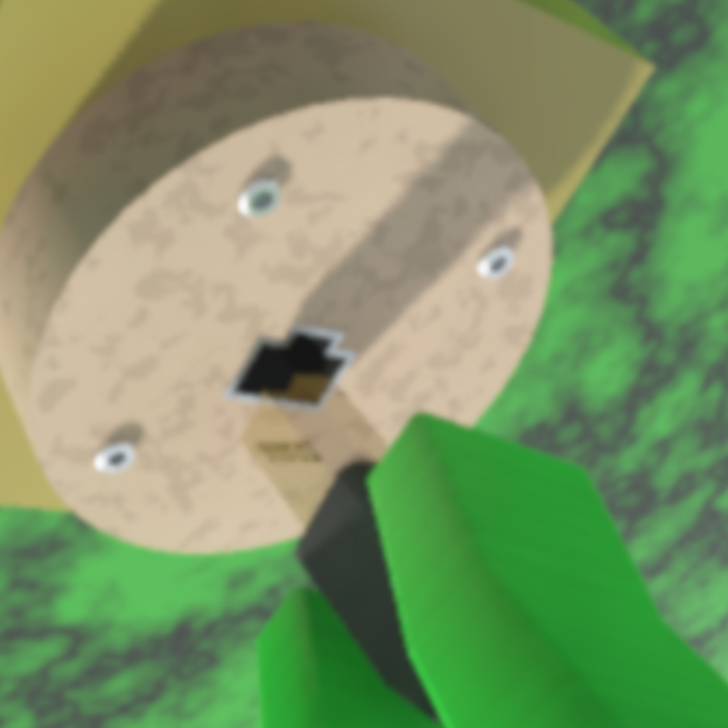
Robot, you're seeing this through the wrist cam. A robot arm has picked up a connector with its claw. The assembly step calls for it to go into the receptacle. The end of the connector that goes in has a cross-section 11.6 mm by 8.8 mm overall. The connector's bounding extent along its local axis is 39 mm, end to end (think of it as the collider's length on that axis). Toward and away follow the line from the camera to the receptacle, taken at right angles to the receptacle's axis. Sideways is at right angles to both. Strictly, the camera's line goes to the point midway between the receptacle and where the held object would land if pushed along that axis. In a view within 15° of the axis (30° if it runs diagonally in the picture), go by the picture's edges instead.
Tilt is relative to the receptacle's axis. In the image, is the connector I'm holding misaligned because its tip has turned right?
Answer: No
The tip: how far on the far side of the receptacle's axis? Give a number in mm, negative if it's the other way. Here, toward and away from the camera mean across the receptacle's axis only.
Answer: 1.0
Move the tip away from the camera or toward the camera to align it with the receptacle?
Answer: Toward
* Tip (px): (292, 415)
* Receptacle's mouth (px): (290, 375)
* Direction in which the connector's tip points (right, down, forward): [-0.39, -0.67, 0.63]
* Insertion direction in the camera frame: [-0.31, -0.70, 0.65]
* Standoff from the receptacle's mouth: 4.1 mm
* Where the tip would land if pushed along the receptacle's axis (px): (276, 390)
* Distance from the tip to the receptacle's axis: 2.4 mm
